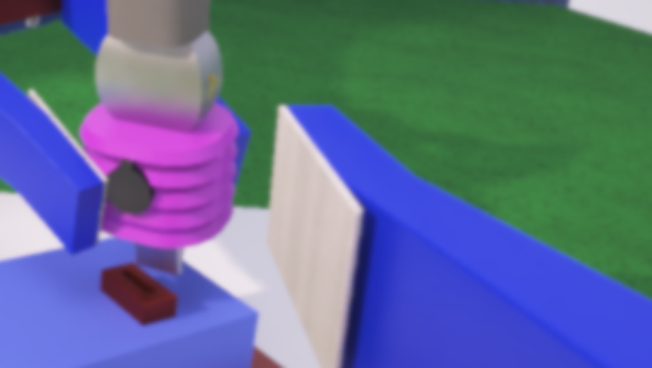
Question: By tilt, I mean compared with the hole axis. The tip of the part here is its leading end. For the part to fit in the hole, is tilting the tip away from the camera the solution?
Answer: No
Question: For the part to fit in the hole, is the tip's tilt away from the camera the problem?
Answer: Yes
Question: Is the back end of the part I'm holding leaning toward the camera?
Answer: Yes.
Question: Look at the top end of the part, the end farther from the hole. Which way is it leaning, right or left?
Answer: Left
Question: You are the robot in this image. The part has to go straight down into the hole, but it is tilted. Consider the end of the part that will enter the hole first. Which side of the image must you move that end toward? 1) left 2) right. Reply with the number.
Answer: 1
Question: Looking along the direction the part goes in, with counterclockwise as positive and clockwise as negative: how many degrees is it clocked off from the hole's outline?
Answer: 30°
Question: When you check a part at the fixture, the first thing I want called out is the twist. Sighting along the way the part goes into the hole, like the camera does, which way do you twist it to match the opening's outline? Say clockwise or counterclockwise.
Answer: clockwise
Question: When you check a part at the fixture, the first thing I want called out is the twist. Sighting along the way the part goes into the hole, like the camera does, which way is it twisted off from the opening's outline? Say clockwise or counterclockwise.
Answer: counterclockwise
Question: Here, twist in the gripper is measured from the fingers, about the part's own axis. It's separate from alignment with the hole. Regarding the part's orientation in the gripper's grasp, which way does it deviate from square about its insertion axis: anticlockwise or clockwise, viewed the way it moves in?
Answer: Anticlockwise
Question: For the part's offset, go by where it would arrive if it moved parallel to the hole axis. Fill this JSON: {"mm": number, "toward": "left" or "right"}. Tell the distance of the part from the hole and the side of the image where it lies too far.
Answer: {"mm": 5, "toward": "right"}
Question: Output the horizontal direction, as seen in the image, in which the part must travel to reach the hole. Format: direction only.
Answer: left
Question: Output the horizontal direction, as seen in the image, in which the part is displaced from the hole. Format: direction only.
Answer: right
